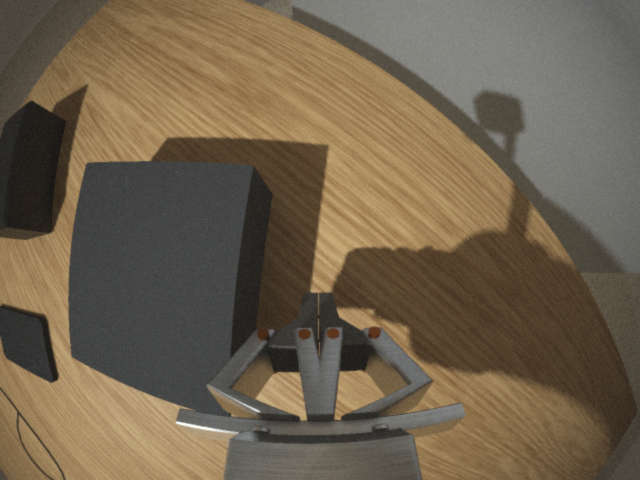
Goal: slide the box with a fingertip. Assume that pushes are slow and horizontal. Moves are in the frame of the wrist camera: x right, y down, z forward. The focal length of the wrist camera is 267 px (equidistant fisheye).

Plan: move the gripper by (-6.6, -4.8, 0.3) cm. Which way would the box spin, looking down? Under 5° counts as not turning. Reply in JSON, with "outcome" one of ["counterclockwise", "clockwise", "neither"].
{"outcome": "counterclockwise"}

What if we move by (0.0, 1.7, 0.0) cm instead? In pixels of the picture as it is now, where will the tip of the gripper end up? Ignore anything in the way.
(318, 342)

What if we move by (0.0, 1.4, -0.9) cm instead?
(318, 343)
